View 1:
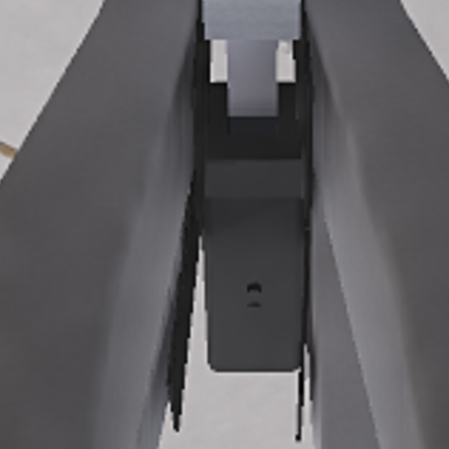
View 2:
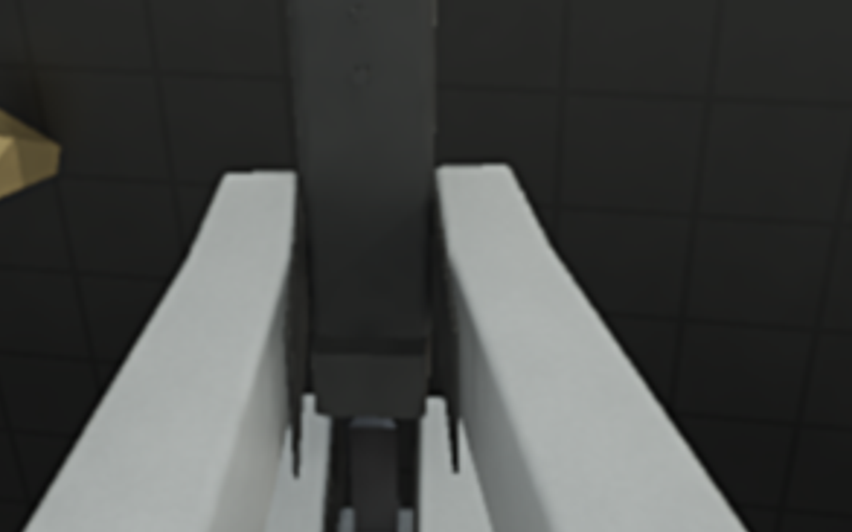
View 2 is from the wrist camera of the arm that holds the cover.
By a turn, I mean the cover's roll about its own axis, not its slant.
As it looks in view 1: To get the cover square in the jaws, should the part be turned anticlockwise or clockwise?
Clockwise
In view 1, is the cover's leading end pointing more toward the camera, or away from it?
Toward
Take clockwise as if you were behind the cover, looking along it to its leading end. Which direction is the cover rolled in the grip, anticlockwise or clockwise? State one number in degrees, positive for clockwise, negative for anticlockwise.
5
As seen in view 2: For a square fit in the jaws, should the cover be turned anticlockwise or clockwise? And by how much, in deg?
5° anticlockwise
